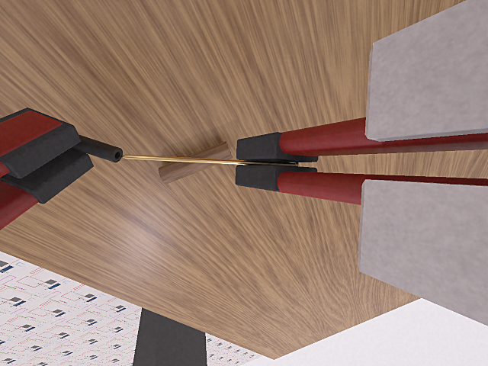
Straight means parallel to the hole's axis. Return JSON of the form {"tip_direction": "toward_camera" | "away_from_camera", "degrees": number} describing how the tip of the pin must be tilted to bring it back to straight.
{"tip_direction": "toward_camera", "degrees": 3.2}
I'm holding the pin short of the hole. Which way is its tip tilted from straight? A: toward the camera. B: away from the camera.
B
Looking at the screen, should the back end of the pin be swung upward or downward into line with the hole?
downward
